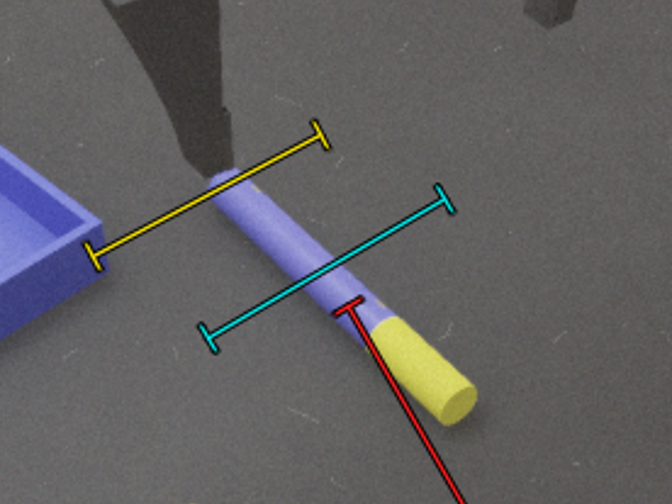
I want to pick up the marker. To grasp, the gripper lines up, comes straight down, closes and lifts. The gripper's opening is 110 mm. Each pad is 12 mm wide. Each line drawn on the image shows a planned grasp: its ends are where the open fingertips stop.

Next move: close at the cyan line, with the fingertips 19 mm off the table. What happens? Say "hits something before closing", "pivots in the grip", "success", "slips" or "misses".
misses
